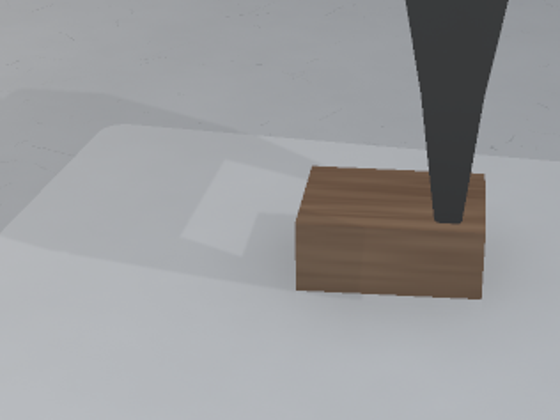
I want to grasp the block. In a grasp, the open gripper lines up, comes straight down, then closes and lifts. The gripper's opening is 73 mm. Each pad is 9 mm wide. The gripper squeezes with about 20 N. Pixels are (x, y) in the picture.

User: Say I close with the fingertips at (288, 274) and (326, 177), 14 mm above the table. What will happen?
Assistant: It's held firmly, and lifts cleanly.
